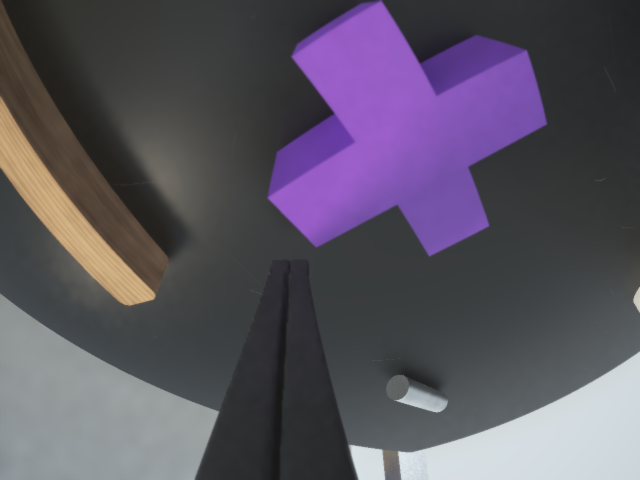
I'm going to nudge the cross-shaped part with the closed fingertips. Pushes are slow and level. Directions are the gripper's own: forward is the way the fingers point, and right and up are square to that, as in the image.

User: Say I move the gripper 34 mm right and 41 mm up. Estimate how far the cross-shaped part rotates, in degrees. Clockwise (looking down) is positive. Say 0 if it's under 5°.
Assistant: 0

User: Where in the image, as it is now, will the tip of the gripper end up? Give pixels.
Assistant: (389, 188)

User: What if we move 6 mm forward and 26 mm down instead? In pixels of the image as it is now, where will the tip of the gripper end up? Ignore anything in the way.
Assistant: (295, 301)

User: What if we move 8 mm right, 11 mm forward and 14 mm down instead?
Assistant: (312, 277)

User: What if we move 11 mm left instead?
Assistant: (265, 274)

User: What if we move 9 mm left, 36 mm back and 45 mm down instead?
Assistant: (276, 397)
